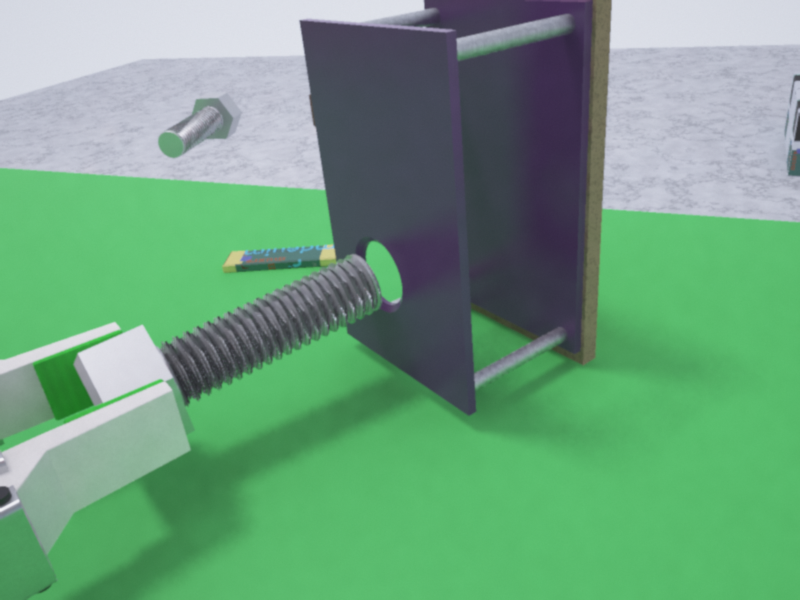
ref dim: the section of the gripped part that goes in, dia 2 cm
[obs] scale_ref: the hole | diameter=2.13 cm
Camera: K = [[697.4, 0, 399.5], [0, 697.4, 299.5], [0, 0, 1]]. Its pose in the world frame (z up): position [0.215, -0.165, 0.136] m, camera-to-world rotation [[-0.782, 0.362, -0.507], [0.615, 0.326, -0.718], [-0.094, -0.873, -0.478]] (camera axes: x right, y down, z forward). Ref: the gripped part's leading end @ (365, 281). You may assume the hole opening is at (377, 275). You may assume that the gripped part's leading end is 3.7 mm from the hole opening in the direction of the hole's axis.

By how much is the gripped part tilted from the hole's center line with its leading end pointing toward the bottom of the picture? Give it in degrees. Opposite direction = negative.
-3
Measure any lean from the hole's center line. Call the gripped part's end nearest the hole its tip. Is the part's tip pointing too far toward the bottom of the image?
No
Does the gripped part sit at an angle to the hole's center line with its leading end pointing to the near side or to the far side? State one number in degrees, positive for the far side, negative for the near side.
-5
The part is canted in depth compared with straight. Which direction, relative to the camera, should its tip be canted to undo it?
Away from the camera
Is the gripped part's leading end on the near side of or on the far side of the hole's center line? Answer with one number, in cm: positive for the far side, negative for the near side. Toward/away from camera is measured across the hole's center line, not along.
0.2
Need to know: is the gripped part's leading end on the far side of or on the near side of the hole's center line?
Far side
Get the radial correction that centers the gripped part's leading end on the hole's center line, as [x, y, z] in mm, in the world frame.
[0.0, 1.7, 1.5]
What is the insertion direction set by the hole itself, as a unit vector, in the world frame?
[-1.00, 0.02, 0.00]
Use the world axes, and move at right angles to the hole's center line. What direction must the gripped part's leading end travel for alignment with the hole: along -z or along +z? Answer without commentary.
+z
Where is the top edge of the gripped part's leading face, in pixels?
(353, 255)
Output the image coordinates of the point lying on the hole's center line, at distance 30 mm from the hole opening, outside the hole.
(295, 309)
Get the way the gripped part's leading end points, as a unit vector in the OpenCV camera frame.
[0.81, -0.41, 0.41]
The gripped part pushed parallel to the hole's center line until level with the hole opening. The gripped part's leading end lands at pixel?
(375, 277)
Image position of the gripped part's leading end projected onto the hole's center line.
(368, 279)
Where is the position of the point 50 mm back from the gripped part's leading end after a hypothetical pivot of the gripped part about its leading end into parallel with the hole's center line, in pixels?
(219, 342)
